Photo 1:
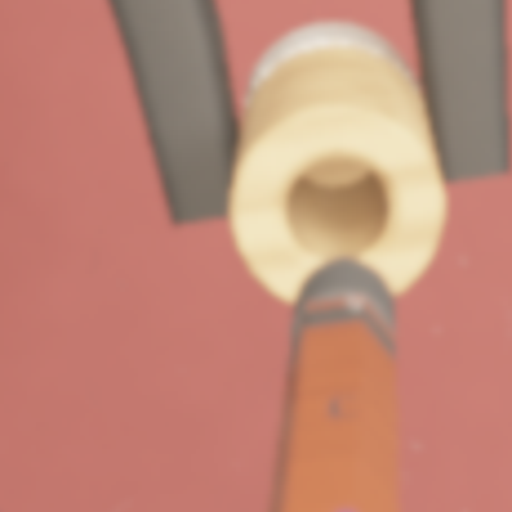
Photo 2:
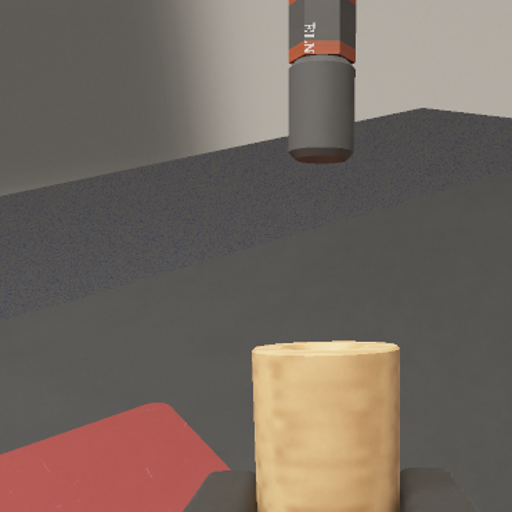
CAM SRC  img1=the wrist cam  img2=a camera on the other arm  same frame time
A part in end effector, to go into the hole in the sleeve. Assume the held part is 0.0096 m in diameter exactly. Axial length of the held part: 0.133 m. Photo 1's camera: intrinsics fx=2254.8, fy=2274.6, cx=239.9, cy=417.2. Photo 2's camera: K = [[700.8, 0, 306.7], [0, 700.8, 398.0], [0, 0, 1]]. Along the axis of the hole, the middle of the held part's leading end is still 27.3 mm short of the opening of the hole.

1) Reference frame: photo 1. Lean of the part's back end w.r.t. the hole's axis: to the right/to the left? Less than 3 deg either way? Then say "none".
none

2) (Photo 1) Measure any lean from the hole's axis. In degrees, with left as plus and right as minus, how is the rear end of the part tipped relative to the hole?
+1.7°

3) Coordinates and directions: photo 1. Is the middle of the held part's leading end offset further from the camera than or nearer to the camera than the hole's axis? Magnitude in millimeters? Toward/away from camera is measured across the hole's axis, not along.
Further, 1 mm

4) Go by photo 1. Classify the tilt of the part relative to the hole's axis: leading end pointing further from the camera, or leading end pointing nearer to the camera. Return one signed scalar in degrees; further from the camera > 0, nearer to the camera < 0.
1.4
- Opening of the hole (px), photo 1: [337, 212]
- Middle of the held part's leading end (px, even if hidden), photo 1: [344, 303]
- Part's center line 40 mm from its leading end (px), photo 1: [336, 447]
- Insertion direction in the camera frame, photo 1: [0.03, -0.34, 0.94]
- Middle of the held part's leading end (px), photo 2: [321, 159]
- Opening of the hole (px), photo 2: [325, 346]
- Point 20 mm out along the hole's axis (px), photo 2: [322, 209]
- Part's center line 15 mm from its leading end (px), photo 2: [322, 50]
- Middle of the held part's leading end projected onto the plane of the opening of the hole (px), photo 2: [324, 345]
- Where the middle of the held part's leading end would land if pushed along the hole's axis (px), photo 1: [340, 225]
